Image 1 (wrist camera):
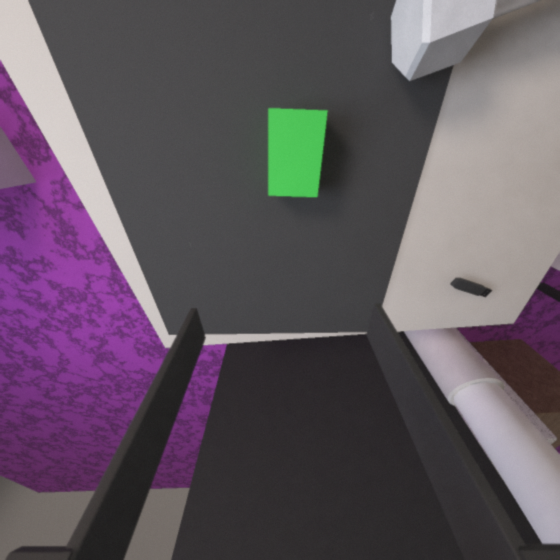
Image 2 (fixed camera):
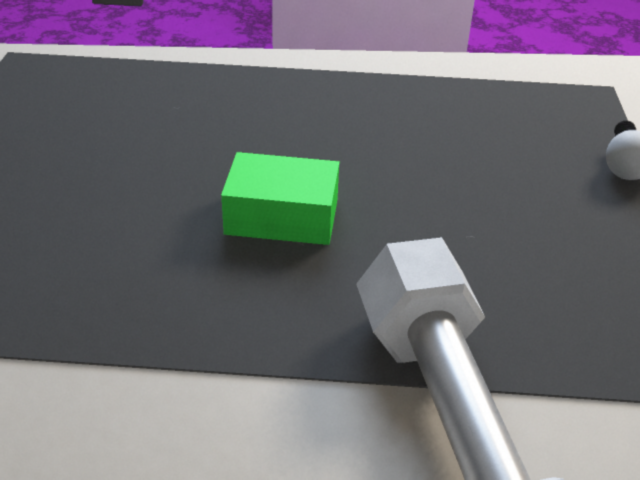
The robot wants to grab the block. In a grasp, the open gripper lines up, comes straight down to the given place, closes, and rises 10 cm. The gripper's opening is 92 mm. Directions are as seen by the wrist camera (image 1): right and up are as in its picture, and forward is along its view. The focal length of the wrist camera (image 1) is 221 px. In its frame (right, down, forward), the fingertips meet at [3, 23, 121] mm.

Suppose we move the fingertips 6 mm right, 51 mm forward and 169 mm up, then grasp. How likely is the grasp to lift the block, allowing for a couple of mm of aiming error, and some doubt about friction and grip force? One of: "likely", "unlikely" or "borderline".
unlikely

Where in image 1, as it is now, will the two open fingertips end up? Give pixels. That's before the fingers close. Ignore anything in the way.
[232, 94] and [350, 89]

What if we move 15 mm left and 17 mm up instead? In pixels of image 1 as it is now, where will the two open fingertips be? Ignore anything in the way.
[175, 291] and [342, 287]

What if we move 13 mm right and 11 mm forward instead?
[230, 319] and [383, 315]
